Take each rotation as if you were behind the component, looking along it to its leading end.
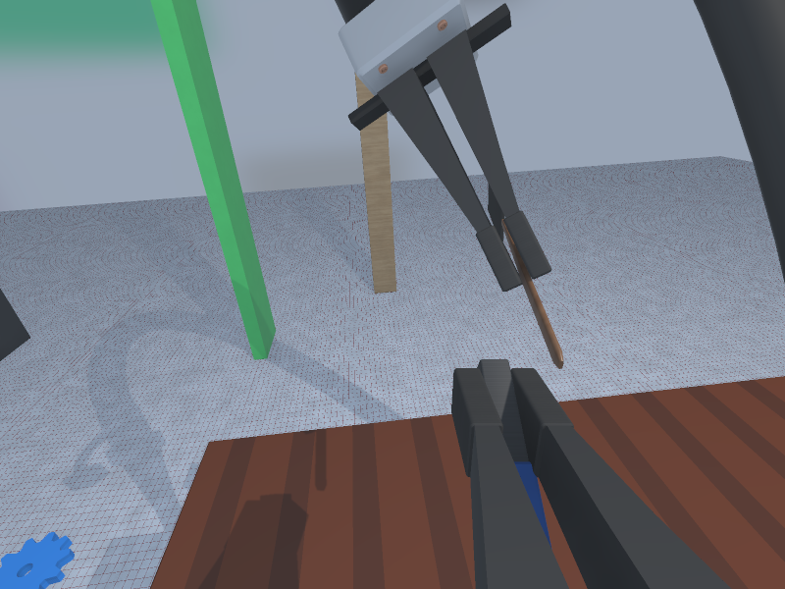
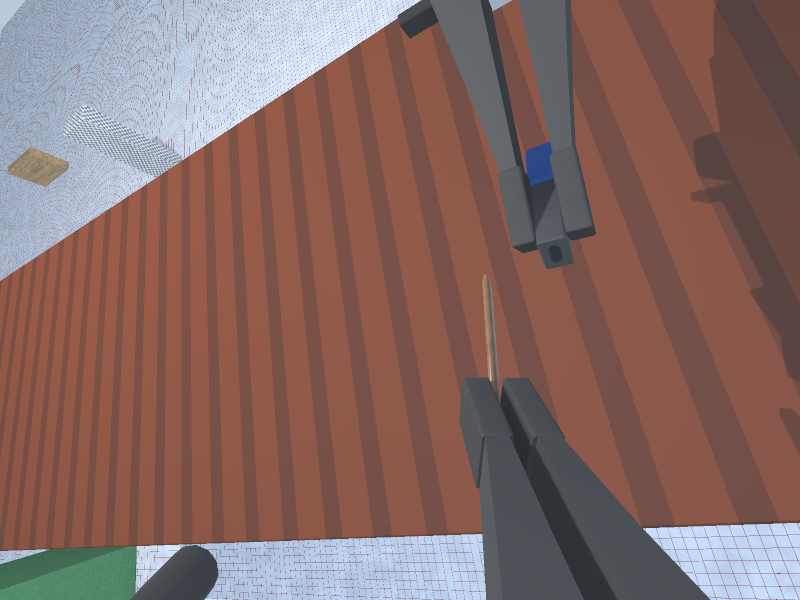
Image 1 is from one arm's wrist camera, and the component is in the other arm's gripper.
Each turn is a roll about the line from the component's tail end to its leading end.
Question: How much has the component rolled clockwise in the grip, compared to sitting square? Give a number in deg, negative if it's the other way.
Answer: -23
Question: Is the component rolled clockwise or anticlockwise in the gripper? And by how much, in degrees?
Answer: 23° anticlockwise
